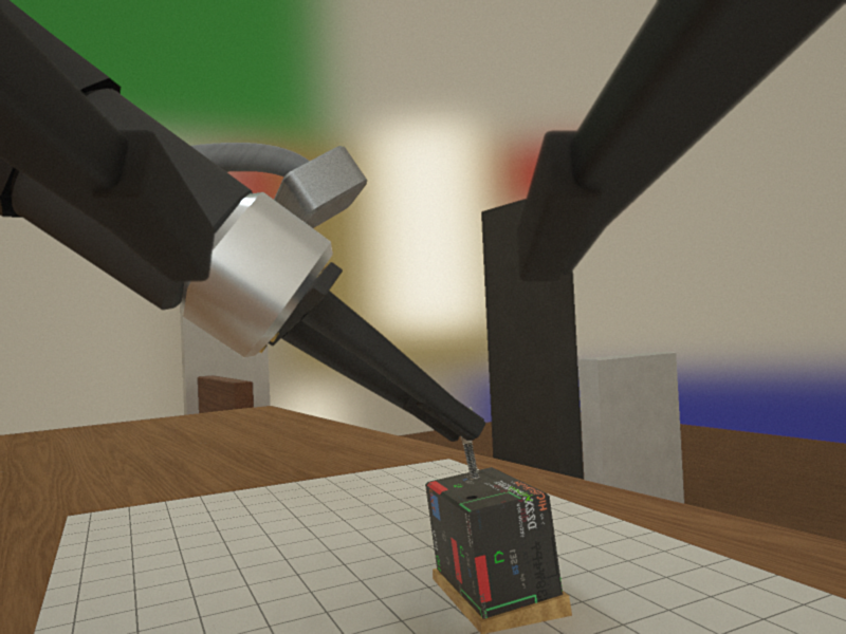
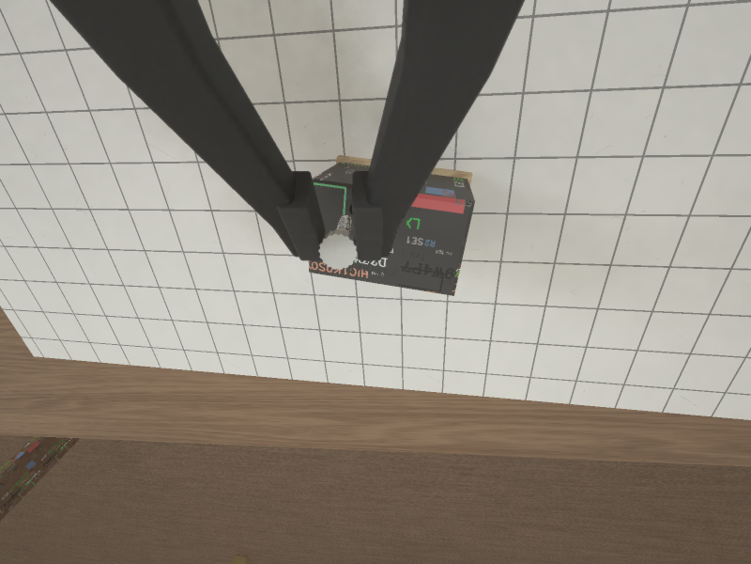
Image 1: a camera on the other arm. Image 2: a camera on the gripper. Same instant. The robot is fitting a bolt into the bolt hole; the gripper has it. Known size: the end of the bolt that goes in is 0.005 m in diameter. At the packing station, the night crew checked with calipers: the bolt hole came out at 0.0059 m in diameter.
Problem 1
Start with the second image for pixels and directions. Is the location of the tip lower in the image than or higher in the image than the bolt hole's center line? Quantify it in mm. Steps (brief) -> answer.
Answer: Tip at (345, 220), bolt hole at (356, 209)
Gap along the axis ≈ 9.8 mm
Pushed straight in, it lands at (351, 214)
Its miss has a component of 4.7 px toward the bottom of the picture
Scale that way ≈ 2.35 px/mm
Offset = 4.7 / 2.35 = 2.0 mm
Answer: 2.0 mm lower
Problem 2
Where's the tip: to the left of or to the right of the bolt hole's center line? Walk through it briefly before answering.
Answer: Tip at (345, 220), bolt hole at (356, 209)
Gap along the axis ≈ 9.8 mm
Pushed straight in, it lands at (351, 214)
Its miss has a component of 5.3 px left
Scale that way ≈ 2.34 px/mm
Offset = 5.3 / 2.34 = 2.3 mm
Answer: Left
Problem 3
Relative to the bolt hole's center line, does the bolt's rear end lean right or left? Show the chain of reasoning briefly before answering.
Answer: Tip at (345, 220)
30 mm back along its center line: (339, 246)
If it were straight, that would be at (325, 246)
The difference has a component of 14.0 px right
At about 2.99 px/mm, that's 14.0 / 2.99 = 4.7 mm
Its rear end leans asin(4.7 / 30) = 9° that way, so its tip points left
Answer: Right
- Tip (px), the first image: (474, 478)
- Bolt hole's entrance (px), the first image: (471, 497)
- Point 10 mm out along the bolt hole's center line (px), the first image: (469, 478)
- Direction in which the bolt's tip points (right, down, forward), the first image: [0.20, 0.97, -0.13]
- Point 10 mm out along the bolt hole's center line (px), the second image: (351, 216)
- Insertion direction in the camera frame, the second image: [0.16, -0.42, 0.89]
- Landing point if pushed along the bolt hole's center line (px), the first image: (477, 497)
